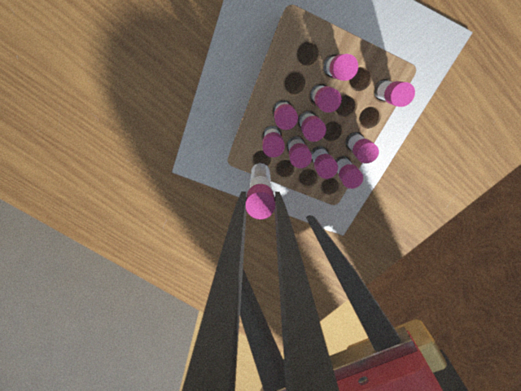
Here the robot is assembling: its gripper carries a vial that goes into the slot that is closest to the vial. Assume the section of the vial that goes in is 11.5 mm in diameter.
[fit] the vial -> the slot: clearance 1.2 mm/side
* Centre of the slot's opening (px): x=261, y=159
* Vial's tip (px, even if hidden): x=260, y=171
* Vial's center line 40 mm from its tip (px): x=260, y=197
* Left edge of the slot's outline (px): x=252, y=159
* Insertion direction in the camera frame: [0.00, -0.43, 0.90]
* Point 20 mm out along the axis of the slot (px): x=262, y=169
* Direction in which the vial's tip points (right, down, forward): [0.00, -0.39, 0.92]
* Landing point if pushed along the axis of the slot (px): x=260, y=154

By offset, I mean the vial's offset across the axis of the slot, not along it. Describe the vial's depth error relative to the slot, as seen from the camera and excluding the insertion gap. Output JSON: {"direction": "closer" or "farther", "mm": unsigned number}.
{"direction": "closer", "mm": 4}

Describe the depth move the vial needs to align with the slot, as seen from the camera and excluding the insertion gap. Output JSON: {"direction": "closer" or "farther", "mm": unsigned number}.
{"direction": "farther", "mm": 4}

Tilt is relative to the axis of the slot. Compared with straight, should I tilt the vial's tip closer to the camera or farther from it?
Closer to the camera.

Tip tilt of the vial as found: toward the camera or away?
As found, the tip is tilted 2.2° away from the camera.
